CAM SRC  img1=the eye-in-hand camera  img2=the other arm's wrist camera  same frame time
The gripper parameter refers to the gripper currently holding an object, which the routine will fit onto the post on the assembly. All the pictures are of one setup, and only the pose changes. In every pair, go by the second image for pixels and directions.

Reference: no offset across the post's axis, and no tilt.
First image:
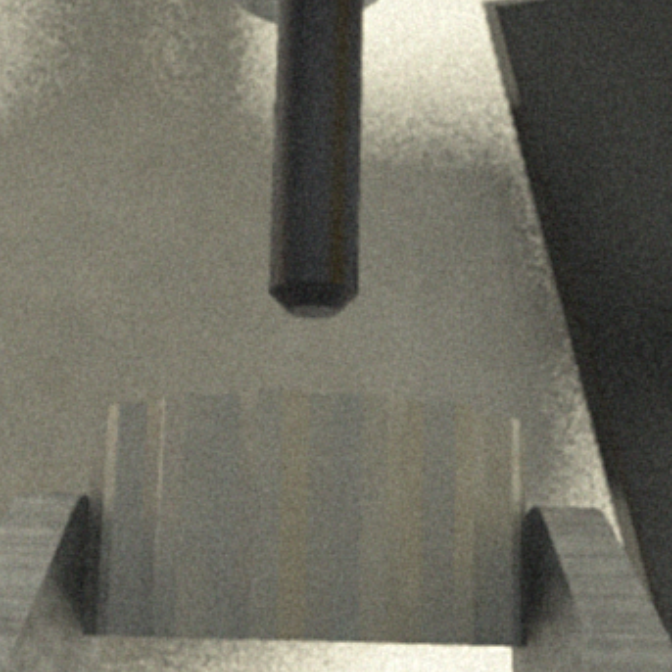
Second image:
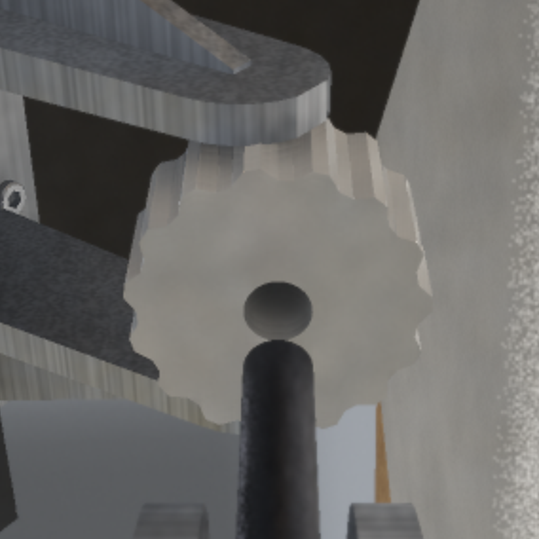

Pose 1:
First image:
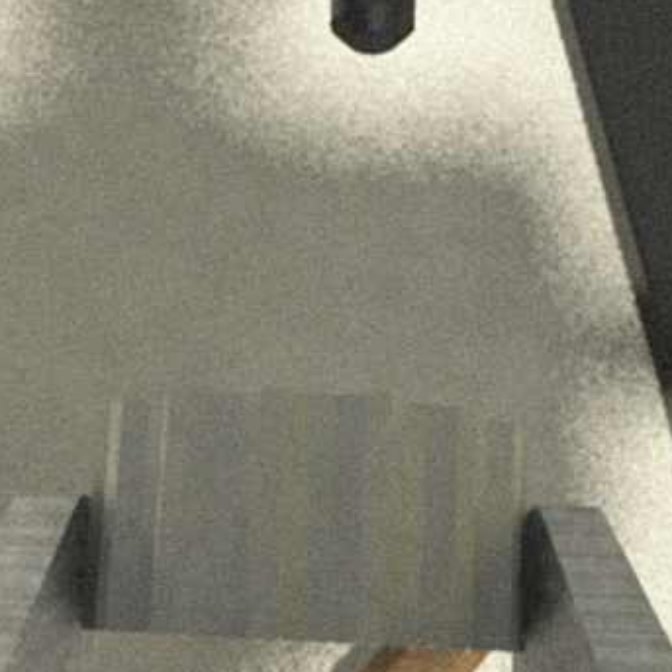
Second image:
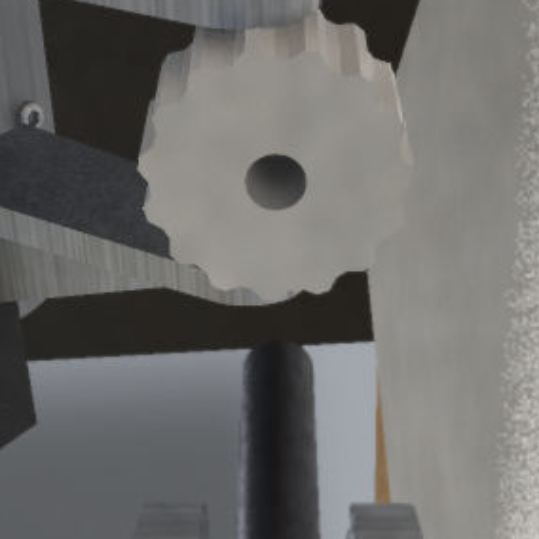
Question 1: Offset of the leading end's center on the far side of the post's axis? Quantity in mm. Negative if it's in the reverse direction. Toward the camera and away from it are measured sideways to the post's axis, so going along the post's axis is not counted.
-3.6
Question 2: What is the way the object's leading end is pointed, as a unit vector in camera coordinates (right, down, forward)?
[0.00, 0.63, -0.78]
